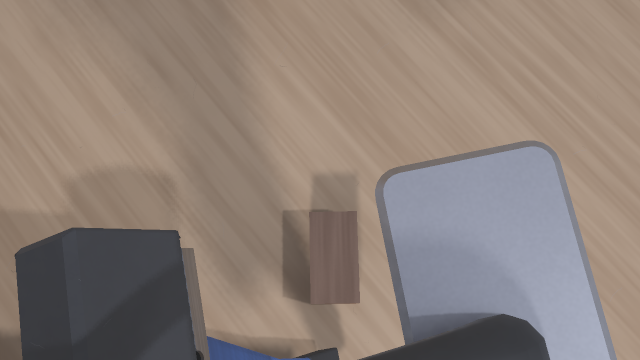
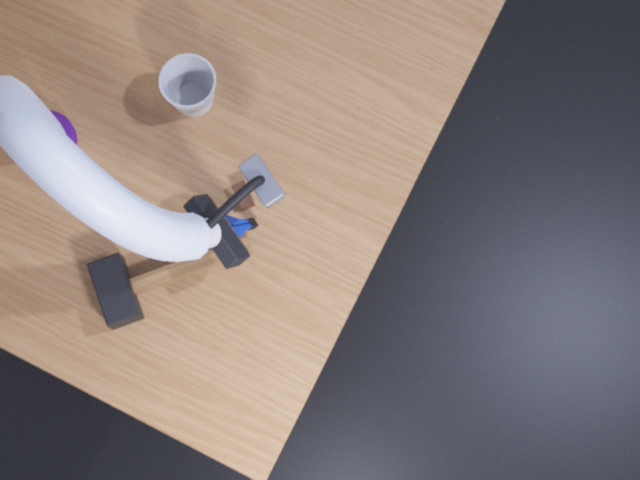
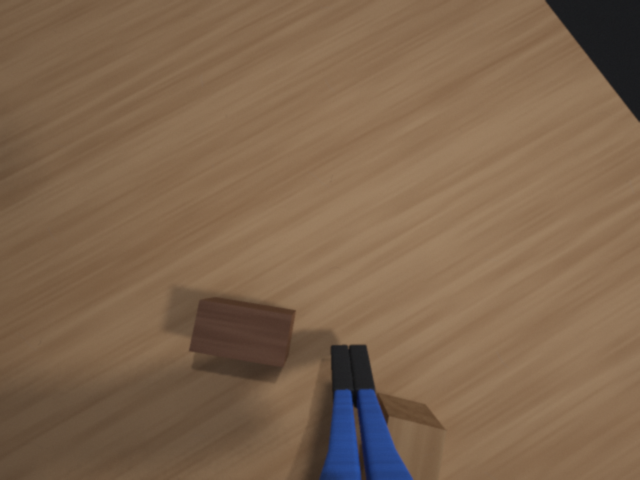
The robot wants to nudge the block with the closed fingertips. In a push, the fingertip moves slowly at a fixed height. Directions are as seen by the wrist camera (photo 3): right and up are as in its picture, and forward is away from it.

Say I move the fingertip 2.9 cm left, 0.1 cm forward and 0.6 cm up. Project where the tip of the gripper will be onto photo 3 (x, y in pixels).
(282, 338)

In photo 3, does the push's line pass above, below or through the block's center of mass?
Through it

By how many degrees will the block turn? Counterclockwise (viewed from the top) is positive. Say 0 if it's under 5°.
0

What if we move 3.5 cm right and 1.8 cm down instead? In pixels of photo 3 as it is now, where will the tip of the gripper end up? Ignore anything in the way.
(430, 393)
